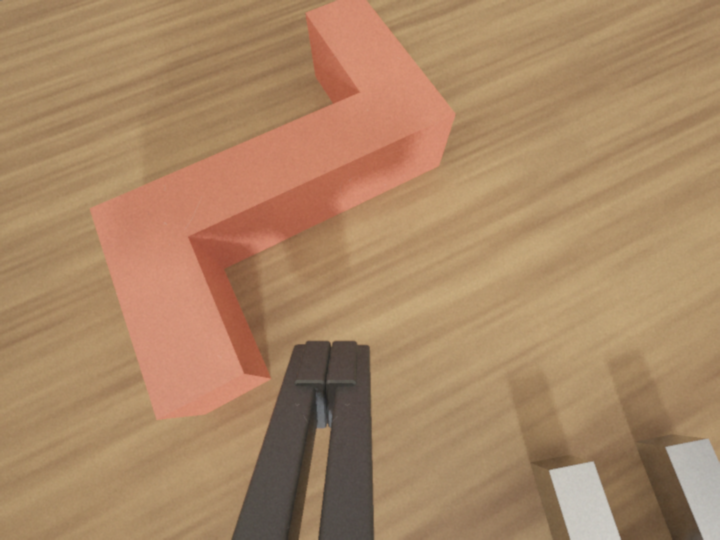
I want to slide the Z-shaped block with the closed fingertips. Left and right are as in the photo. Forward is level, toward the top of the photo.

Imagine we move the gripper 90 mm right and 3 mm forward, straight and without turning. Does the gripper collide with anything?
No
